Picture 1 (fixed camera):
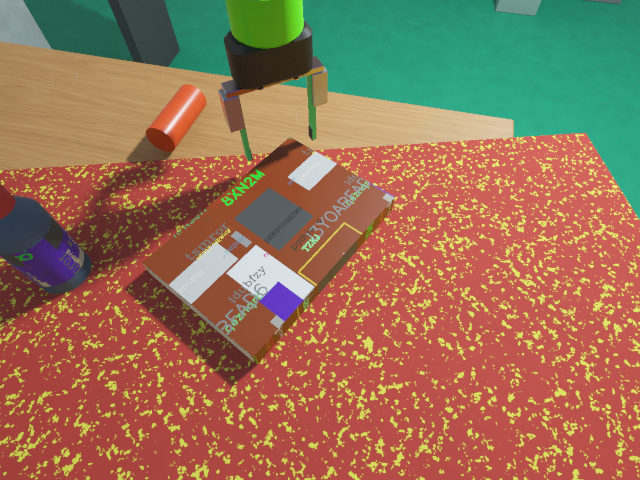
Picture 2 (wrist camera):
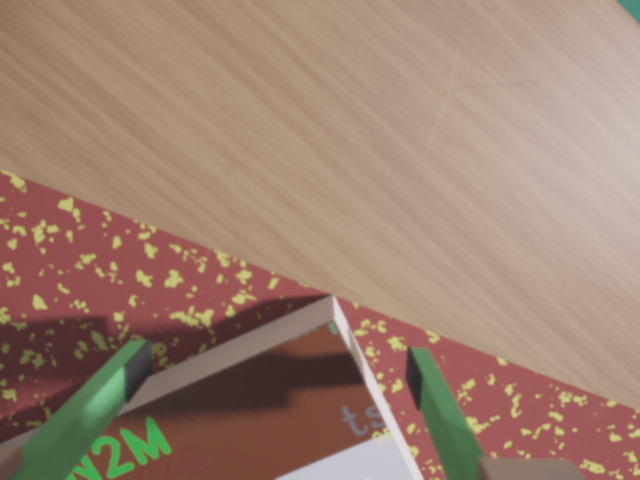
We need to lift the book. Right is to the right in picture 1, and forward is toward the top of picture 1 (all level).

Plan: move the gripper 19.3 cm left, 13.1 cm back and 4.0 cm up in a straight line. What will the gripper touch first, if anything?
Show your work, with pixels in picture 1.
Path of the gripper's tip: (281, 147) to (39, 226)
Height above the table: 2.2 cm to 6.3 cm
After 18.0 cm, a finger hits the bottle at (39, 204).
Answer: The bottle
